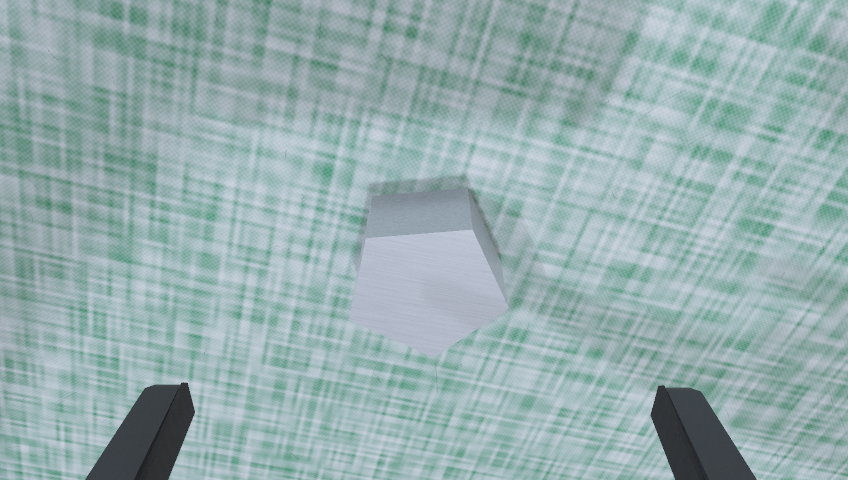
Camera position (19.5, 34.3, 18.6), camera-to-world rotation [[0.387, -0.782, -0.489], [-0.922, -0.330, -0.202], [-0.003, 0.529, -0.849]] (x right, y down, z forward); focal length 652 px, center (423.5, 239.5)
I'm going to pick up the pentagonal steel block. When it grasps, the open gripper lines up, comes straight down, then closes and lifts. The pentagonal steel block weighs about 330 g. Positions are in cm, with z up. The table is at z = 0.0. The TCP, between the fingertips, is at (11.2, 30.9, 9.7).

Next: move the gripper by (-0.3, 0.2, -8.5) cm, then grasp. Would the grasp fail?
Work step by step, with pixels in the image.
Open fingertips: (270, 194) and (559, 196)
Their height above the table: 1.2 cm
Way in: clear.
The fingers overlap it by 1.4 cm from their tips.
They only catch its edge, so the first finger pushes it aside.
Answer: Yes.

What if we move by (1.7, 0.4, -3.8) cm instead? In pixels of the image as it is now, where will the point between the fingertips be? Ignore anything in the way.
(436, 218)

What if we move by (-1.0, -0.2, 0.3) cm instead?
(411, 449)

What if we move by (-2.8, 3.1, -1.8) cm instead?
(247, 383)

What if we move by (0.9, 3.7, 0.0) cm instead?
(241, 300)

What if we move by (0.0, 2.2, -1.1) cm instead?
(320, 325)

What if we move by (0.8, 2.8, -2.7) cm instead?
(316, 242)

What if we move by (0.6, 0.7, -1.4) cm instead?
(405, 316)
